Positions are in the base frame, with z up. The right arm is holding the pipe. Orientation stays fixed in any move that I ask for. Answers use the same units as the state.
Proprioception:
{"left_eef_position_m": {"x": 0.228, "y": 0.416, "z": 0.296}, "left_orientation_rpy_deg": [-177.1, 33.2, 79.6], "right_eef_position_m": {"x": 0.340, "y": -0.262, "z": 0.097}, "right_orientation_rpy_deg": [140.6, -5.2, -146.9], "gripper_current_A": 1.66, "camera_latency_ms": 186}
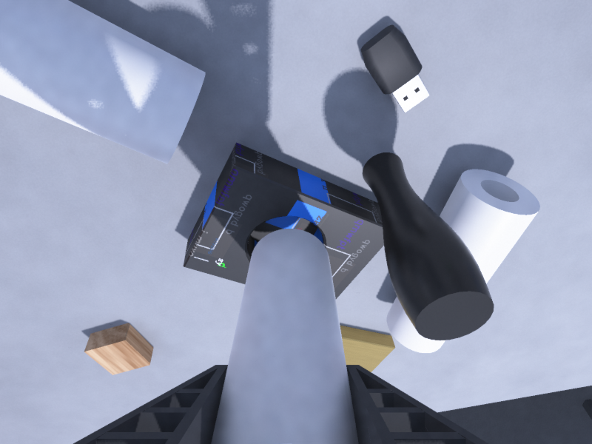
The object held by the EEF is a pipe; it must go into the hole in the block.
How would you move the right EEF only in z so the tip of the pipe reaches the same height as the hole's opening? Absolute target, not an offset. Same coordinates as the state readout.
{"x": 0.340, "y": -0.262, "z": 0.086}

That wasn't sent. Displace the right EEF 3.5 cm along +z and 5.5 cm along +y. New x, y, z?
{"x": 0.340, "y": -0.207, "z": 0.132}
